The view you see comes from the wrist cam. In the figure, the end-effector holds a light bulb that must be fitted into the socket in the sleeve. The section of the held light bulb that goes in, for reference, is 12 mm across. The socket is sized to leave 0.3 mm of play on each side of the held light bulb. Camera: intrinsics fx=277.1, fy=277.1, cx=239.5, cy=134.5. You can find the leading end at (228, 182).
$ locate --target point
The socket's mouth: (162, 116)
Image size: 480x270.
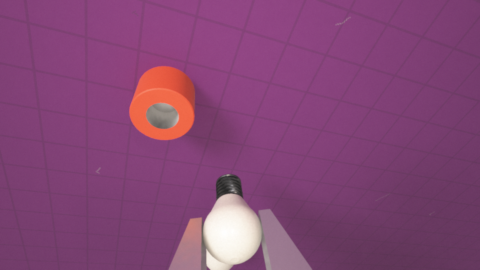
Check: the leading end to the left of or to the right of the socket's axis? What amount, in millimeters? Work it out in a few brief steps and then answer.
Leading end at (228, 182), socket at (162, 116)
Gap along the axis ≈ 6.1 mm
Pushed straight in, it lands at (227, 172)
Its miss has a component of 64.6 px to the right
Scale that way ≈ 2.32 px/mm
Offset = 64.6 / 2.32 = 27.8 mm
Final answer: 27.8 mm right

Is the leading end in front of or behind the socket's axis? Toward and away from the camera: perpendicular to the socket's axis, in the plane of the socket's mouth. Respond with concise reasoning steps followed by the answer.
Leading end at (228, 182), socket at (162, 116)
Gap along the axis ≈ 6.1 mm
Pushed straight in, it lands at (227, 172)
Its miss has a component of 55.7 px away from the viewer
Scale that way ≈ 1.73 px/mm
Offset = 55.7 / 1.73 = 32.2 mm
Final answer: Behind
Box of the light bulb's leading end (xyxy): [216, 173, 240, 190]
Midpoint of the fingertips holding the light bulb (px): (231, 222)
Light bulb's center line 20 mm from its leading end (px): (231, 218)
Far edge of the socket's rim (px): (163, 129)
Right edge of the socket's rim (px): (178, 116)
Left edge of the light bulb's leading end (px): (216, 182)
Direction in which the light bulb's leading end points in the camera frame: [-0.09, -0.61, 0.79]
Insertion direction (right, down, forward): [-0.11, -0.62, 0.77]
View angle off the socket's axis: 36 degrees
